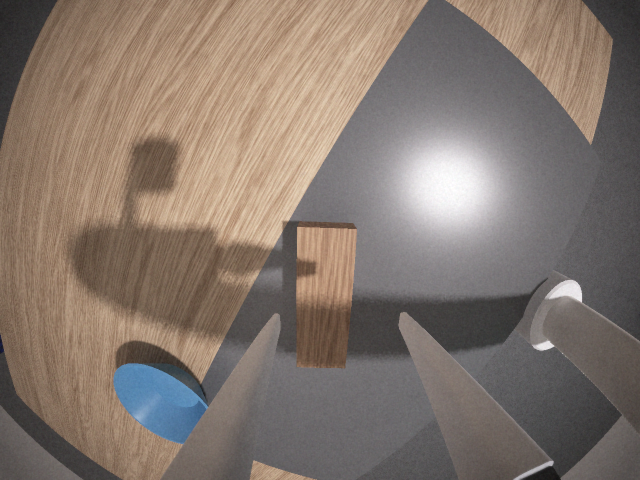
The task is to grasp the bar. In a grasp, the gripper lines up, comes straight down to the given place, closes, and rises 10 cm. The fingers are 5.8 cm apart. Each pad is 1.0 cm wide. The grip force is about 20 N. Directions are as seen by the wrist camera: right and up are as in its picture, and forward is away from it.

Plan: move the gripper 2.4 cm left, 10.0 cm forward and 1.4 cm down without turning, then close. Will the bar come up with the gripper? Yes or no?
No

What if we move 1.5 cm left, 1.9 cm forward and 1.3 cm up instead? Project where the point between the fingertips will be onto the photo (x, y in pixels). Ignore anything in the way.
(311, 288)

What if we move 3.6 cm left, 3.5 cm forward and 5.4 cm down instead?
(280, 382)

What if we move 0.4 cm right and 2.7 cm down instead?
(348, 371)

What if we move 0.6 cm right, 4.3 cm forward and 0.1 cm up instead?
(345, 300)
